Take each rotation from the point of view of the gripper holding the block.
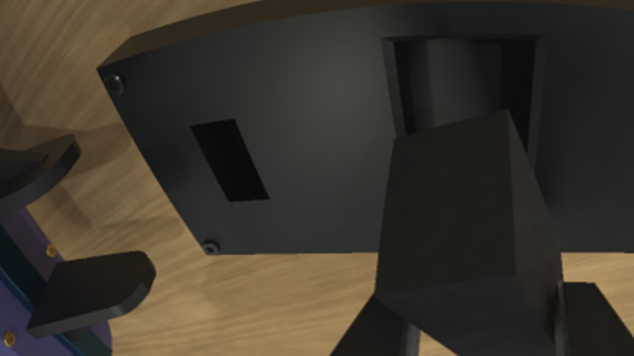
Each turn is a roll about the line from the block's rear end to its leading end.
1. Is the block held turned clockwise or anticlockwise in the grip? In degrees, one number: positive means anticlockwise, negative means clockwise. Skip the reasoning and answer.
+18
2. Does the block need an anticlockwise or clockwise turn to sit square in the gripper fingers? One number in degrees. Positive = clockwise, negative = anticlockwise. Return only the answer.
+18
